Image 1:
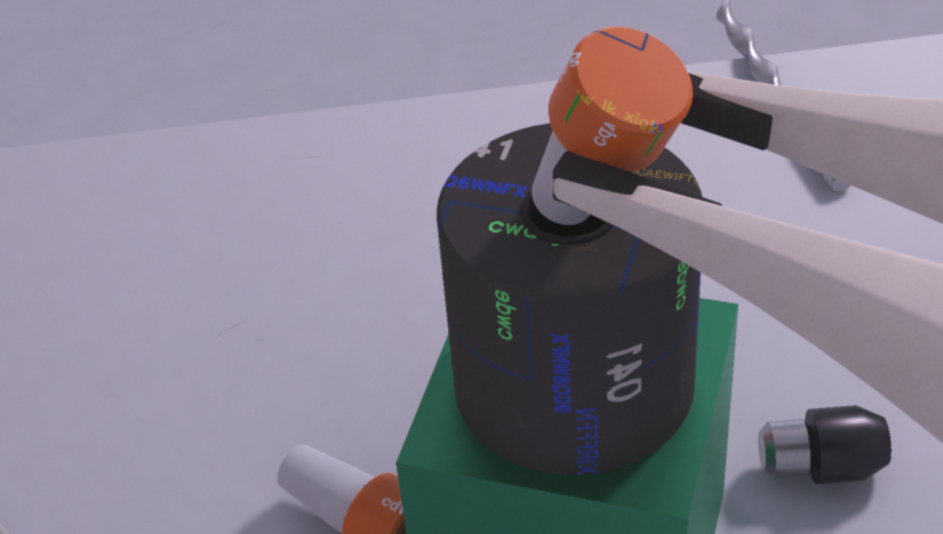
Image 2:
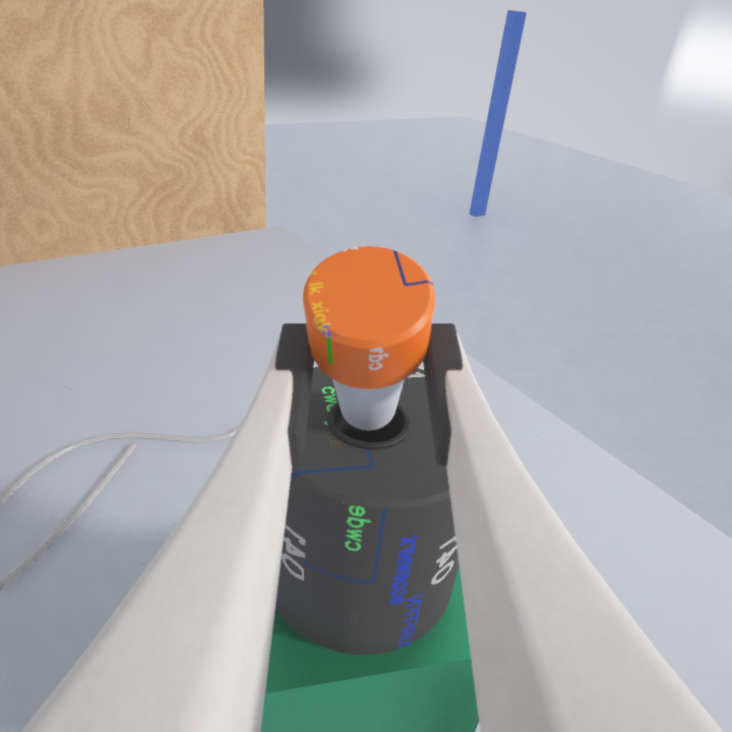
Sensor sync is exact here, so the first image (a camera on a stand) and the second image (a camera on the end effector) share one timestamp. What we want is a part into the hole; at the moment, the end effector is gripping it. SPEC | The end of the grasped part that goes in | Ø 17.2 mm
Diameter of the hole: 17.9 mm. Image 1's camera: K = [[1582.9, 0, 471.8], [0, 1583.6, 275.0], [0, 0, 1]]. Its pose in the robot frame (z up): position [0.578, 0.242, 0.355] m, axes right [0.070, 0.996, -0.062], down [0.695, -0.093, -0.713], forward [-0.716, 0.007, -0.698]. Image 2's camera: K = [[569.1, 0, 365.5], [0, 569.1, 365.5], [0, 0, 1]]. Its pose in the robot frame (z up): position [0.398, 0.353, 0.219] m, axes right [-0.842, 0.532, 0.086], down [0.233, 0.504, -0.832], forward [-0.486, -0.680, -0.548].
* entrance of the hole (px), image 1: (569, 207)
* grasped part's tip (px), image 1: (562, 196)
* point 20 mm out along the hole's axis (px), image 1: (567, 133)
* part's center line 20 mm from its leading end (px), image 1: (593, 143)
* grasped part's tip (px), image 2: (368, 405)
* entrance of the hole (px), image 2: (369, 418)
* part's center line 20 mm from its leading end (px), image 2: (368, 360)
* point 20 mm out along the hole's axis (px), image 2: (377, 348)
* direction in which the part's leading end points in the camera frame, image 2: [0.00, 0.54, 0.84]
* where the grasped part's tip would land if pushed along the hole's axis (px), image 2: (367, 414)
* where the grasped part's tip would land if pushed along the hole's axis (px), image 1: (563, 207)
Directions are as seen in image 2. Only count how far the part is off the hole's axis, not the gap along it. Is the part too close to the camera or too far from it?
Too far
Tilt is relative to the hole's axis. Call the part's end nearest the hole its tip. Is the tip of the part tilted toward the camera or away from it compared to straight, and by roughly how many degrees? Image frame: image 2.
Away from the camera, 24°
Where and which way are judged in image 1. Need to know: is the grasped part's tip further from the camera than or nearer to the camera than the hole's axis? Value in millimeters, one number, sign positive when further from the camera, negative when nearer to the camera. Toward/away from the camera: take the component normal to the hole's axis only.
+0.1
